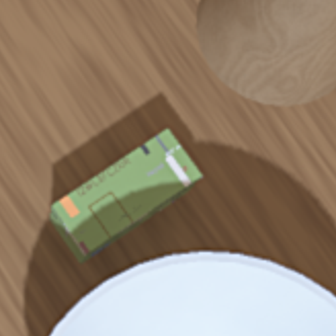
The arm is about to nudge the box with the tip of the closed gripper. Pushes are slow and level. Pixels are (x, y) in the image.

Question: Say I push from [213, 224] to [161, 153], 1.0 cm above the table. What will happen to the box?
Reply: It slides, and turns counterclockwise by about 35° (seen from above).
